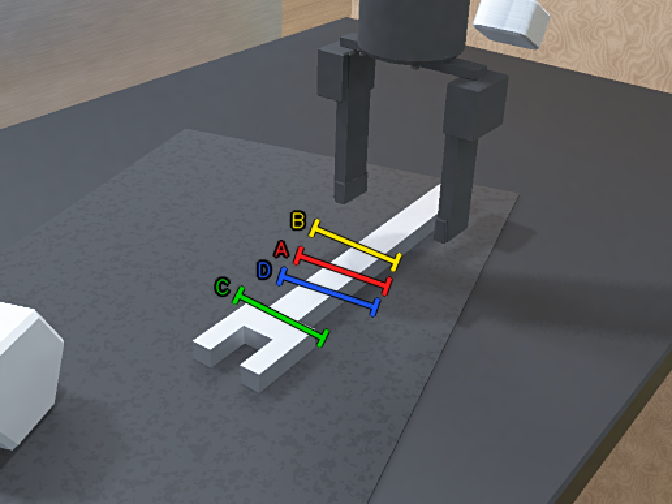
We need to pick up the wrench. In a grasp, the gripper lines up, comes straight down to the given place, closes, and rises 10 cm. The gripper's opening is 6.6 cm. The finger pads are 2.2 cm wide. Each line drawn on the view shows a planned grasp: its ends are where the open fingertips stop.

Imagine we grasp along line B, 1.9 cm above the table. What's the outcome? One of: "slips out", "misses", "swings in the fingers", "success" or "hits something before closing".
misses
